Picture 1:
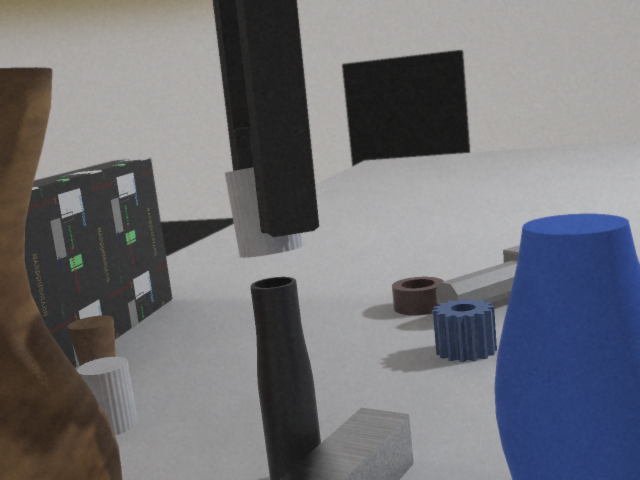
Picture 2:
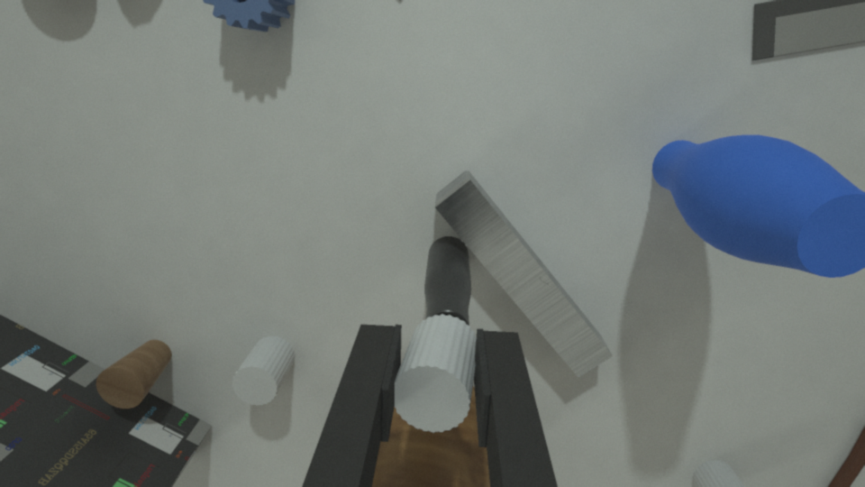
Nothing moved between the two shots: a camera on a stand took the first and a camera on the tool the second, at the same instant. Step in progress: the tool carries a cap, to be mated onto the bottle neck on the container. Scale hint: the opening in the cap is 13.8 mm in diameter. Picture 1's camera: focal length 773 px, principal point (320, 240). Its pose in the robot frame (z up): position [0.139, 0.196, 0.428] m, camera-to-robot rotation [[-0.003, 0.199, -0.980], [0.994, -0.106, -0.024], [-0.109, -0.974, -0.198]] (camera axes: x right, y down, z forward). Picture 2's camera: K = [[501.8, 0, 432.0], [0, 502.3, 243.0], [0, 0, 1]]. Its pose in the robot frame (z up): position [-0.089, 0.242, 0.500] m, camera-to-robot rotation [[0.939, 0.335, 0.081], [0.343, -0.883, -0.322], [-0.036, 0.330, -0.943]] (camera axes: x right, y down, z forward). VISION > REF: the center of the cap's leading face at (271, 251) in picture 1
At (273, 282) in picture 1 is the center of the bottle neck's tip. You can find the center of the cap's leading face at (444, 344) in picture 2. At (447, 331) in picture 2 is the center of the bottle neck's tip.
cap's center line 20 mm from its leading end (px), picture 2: (432, 391)
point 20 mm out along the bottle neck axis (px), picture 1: (264, 210)

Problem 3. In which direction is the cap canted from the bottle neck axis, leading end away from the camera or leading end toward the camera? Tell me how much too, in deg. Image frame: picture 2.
toward, 1°

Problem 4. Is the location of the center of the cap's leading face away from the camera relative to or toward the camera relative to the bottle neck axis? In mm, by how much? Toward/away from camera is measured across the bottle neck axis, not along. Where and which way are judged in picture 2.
toward, 0.8 mm

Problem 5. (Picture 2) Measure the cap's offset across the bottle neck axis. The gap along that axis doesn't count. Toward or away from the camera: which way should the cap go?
Away from the camera

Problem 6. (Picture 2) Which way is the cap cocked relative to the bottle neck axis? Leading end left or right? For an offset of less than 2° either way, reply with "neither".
right

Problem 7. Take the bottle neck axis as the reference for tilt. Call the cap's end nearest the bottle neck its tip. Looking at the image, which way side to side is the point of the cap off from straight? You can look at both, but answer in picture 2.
Right
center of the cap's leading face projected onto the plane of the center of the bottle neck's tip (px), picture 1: (275, 281)
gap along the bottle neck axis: 8.6 mm
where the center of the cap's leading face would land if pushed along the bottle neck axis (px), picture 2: (445, 328)
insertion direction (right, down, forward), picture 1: [0.11, 0.97, 0.20]

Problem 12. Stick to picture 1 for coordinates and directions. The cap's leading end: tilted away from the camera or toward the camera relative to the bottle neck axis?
toward

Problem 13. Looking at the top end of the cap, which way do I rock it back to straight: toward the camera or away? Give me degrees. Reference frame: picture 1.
Toward the camera, 7°
